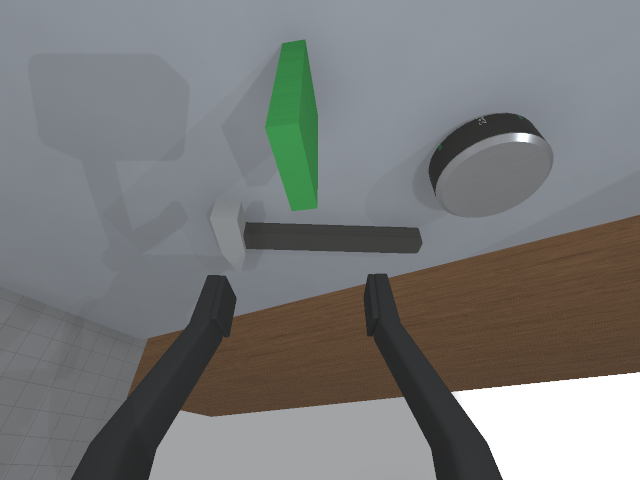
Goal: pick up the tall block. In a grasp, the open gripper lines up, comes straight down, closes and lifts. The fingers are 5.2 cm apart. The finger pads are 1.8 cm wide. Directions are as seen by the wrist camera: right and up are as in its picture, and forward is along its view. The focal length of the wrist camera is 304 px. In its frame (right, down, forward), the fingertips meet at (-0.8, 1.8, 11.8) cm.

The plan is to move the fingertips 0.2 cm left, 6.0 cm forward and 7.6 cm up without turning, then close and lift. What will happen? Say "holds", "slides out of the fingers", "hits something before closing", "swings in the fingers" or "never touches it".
holds
